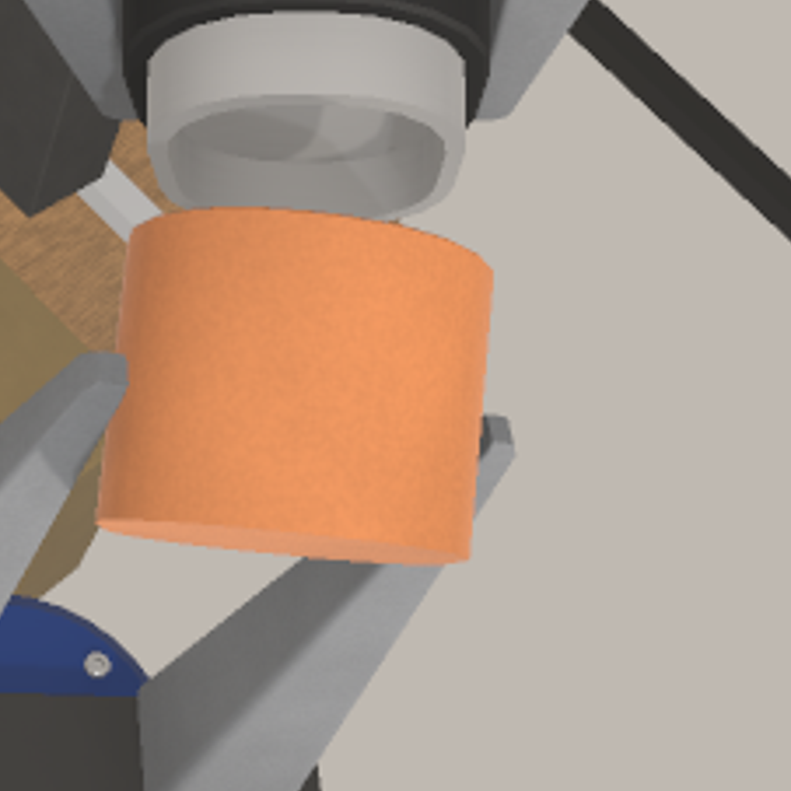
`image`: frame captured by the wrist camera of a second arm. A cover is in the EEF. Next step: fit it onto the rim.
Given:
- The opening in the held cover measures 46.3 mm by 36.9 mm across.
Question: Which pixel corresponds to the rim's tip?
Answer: [306, 170]
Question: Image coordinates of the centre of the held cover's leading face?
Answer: [306, 276]
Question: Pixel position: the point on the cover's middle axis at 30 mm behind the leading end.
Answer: [281, 530]
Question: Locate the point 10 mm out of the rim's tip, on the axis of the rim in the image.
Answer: [306, 253]
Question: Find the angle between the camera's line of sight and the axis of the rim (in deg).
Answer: 70.7°
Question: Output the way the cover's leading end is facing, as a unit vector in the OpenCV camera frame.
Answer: [0.10, -0.99, 0.10]
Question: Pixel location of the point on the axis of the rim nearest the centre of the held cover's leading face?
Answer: [306, 276]
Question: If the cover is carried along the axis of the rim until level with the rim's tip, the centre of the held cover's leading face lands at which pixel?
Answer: [306, 170]
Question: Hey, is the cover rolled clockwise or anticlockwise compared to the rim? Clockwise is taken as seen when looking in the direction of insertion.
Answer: Clockwise
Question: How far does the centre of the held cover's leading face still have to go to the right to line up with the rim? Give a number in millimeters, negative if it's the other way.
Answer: 0
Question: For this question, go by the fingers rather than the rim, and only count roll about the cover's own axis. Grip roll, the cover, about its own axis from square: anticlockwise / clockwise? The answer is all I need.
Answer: Anticlockwise
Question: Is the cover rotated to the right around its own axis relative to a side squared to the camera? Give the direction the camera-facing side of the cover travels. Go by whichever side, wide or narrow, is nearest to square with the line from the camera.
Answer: Yes
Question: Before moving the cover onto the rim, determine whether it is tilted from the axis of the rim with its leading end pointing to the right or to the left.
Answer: Right
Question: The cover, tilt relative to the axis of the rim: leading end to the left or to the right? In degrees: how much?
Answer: Right, 5.7°
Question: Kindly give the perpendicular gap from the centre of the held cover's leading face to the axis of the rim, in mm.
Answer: 0 mm
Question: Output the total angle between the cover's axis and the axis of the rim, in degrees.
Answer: 5.7°
